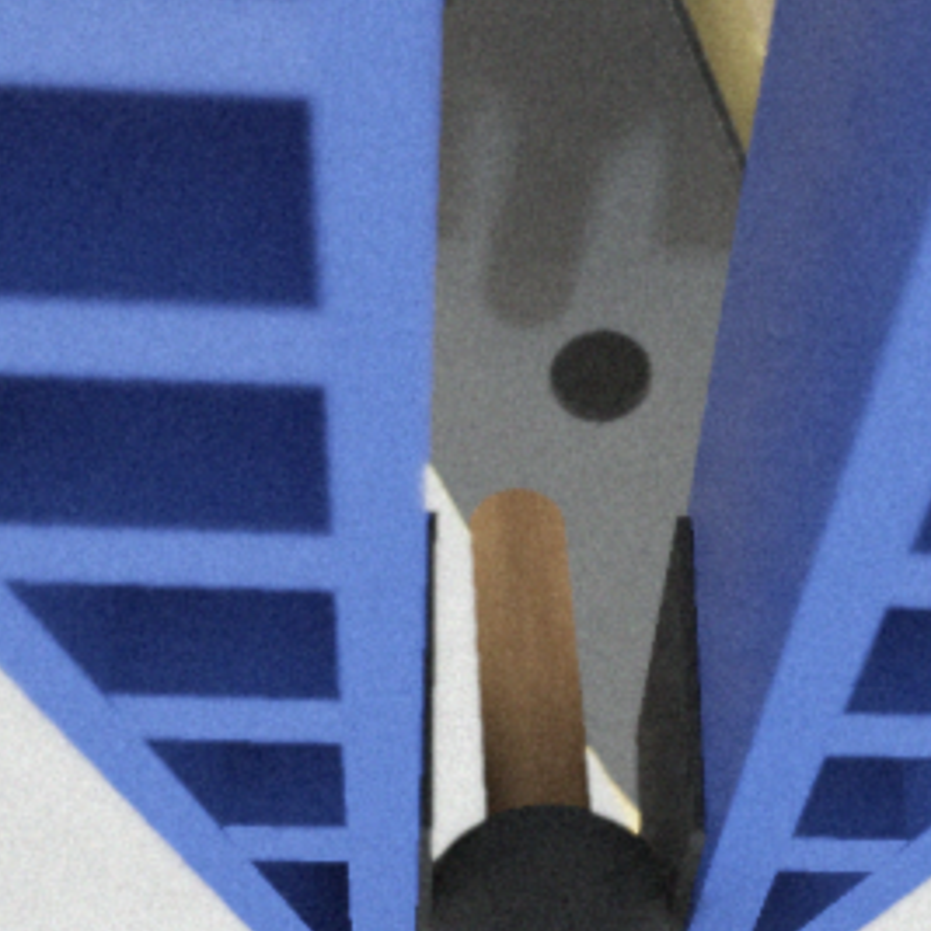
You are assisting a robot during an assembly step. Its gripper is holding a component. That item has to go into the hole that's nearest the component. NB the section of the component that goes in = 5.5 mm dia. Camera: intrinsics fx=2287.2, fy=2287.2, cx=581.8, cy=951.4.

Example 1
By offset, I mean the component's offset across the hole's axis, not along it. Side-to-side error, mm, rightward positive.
-6 mm
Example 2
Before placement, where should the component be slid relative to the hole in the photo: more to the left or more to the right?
It should be slid more to the right.
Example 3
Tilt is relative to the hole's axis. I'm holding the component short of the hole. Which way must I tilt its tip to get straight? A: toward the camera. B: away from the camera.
B
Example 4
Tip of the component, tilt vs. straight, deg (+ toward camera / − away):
2°
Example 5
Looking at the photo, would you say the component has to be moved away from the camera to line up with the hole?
No
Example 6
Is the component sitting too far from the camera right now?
Yes
